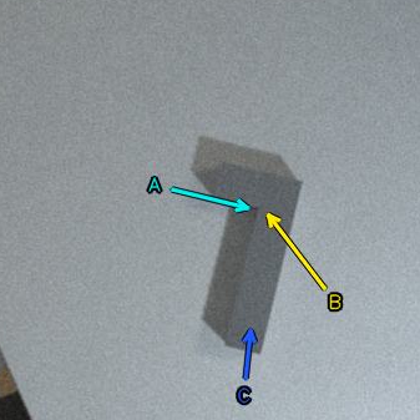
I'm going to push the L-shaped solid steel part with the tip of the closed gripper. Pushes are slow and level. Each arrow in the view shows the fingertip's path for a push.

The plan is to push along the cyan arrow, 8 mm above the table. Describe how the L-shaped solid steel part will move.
It slides, and turns clockwise by about 20° (seen from above).
